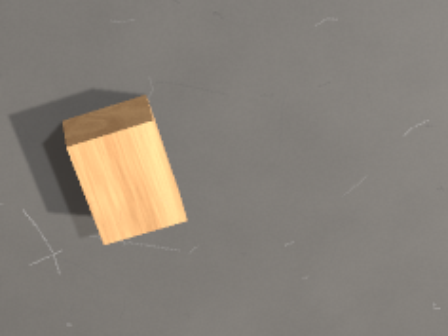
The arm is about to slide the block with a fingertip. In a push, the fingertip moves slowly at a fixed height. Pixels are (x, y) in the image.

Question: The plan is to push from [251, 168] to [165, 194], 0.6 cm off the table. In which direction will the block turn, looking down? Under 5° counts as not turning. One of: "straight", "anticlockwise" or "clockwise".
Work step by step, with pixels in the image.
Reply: In the image, it goes mostly left.
The center of mass is at [124, 170].
The push's line passes below the center of mass.
Pushing left, below the center of mass, turns it clockwise.
Answer: clockwise
